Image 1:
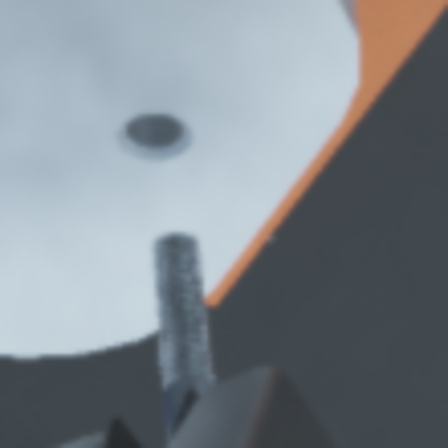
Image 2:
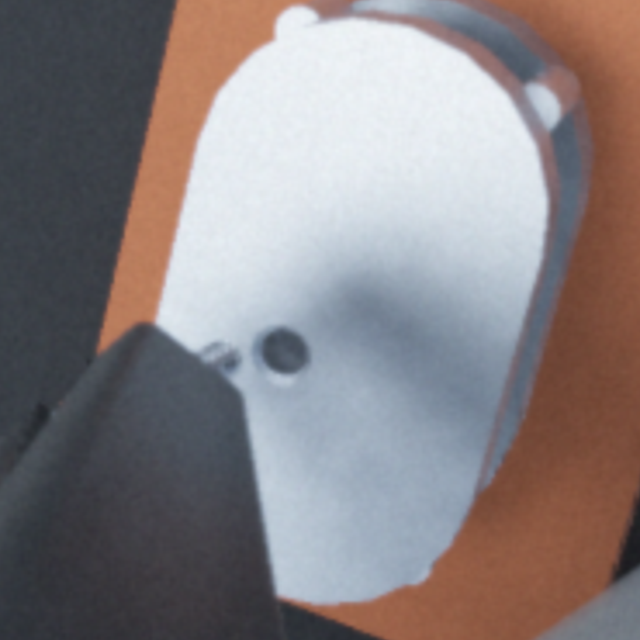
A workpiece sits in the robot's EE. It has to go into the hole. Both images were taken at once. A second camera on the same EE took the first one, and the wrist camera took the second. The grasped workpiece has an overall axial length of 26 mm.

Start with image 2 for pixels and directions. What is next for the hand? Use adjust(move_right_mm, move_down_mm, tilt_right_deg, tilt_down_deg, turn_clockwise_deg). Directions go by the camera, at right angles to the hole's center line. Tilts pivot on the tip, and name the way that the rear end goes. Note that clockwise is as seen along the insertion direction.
adjust(2.2, 2.6, 6, 4, 0)
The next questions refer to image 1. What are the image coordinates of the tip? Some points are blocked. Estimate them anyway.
(175,243)
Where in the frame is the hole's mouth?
(154,137)
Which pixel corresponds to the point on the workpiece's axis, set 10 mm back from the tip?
(184,348)
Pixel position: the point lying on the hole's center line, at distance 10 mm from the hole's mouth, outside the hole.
(151,232)
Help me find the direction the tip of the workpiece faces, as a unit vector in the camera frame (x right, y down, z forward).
[-0.20, -0.79, 0.58]
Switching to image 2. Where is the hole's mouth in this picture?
(281,354)
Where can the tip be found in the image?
(224,359)
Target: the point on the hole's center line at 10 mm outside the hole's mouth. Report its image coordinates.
(243,390)
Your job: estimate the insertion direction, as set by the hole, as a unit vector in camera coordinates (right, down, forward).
[0.24, -0.18, 0.95]
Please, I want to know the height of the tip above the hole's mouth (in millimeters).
9 mm
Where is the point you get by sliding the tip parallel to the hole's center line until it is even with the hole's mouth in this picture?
(259,328)
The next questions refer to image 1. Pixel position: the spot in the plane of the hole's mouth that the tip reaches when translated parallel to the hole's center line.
(177,158)
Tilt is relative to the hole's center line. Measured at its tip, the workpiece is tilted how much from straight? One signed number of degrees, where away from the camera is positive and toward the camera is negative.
-4°
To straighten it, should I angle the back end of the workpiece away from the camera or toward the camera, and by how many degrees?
Toward the camera, 4 degrees
